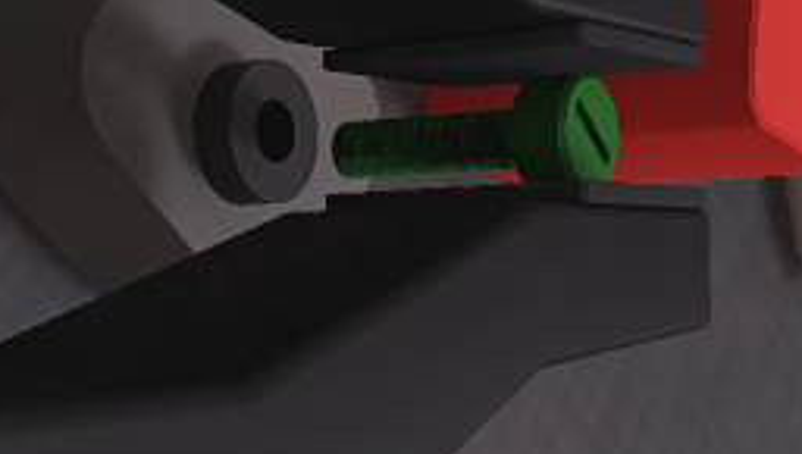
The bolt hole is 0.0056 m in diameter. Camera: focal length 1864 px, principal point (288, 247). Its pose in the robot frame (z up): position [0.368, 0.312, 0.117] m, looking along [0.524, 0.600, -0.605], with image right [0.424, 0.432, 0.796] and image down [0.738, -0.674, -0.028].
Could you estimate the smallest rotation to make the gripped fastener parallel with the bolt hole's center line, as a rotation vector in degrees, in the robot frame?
[0, 0, 0]

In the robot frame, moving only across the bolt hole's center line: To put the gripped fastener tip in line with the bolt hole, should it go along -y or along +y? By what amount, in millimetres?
+y, 0.2 mm

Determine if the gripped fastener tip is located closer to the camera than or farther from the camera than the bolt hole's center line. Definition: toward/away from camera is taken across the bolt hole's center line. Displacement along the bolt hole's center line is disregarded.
farther

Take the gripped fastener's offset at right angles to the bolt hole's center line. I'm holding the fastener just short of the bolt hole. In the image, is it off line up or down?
down

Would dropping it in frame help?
No

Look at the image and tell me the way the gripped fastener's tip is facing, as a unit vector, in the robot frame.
[0.00, 0.00, -1.00]

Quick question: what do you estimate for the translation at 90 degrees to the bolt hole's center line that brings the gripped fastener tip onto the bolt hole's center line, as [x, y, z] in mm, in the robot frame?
[-2.5, 0.2, 0.0]
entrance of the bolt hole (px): (275, 131)
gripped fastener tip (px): (346, 150)
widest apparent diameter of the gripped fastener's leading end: 57 px
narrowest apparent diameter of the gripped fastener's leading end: 33 px
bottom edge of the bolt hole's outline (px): (277, 163)
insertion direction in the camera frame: [-0.80, 0.03, 0.60]
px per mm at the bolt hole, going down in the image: 11.6
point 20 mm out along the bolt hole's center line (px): (474, 114)
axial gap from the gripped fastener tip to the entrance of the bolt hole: 6.3 mm
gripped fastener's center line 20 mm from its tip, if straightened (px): (555, 135)
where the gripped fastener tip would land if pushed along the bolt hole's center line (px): (287, 154)
